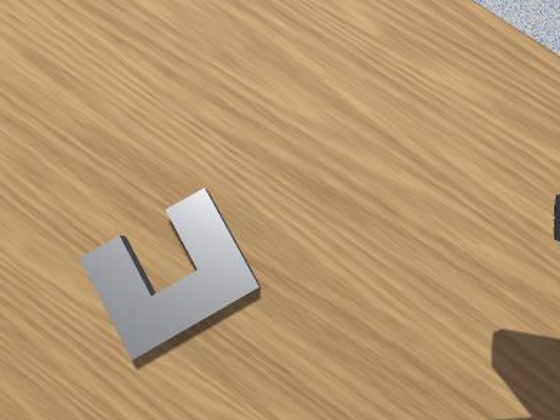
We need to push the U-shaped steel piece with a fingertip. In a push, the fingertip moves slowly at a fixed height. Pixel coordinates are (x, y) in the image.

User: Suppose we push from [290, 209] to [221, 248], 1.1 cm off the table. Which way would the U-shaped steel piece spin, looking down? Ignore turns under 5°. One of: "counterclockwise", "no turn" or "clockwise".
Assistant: no turn
